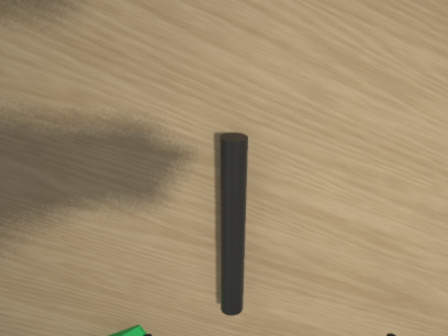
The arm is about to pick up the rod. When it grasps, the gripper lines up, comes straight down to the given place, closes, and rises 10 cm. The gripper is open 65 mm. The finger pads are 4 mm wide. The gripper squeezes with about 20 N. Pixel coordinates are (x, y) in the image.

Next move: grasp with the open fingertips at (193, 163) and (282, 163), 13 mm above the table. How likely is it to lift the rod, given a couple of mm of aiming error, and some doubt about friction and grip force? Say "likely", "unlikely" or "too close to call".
too close to call
